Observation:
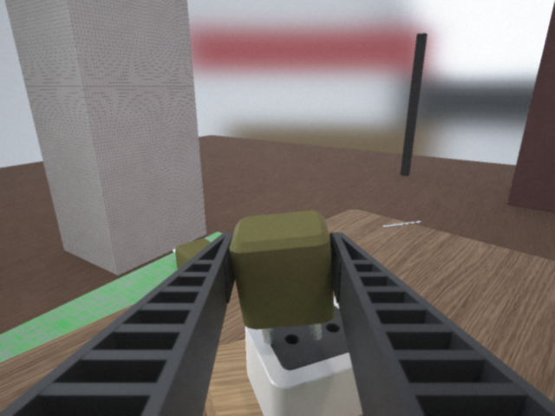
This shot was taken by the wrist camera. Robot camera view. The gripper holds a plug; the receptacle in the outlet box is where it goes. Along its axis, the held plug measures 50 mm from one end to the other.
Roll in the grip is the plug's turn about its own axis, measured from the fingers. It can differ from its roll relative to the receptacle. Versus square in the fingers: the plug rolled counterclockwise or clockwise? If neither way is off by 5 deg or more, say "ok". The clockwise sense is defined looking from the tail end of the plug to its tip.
ok
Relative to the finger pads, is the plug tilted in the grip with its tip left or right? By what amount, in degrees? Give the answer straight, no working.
Right, 6.1 deg
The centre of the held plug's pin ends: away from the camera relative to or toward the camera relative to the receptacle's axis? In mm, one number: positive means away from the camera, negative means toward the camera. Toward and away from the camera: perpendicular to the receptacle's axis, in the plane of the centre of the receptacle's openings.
-7
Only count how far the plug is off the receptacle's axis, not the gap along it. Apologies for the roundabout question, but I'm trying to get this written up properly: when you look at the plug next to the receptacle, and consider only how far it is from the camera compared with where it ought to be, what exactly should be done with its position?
Move it farther from the camera
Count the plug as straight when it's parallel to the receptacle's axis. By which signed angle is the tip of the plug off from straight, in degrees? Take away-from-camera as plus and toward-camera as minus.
+2.9°
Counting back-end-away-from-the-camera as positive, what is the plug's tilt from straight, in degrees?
-2.9 degrees
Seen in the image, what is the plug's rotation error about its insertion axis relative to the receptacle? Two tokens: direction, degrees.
clockwise 22.1
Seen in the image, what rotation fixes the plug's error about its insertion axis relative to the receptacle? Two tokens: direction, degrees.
anticlockwise 22.1
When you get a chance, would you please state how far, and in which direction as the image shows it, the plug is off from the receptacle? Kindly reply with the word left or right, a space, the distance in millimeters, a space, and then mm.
left 8 mm
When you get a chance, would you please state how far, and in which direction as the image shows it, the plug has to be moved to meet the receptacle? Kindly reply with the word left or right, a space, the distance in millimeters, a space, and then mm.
right 8 mm
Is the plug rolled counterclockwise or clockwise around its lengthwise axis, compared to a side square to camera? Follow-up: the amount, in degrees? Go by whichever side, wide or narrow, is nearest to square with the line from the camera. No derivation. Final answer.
Clockwise, 3.4 deg
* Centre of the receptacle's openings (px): (312, 333)
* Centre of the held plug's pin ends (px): (292, 339)
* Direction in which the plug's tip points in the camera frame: [0.11, 0.92, 0.38]
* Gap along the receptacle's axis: 2 mm
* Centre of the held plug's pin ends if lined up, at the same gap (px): (313, 328)
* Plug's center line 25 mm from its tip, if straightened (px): (293, 285)
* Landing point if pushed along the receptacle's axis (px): (292, 344)
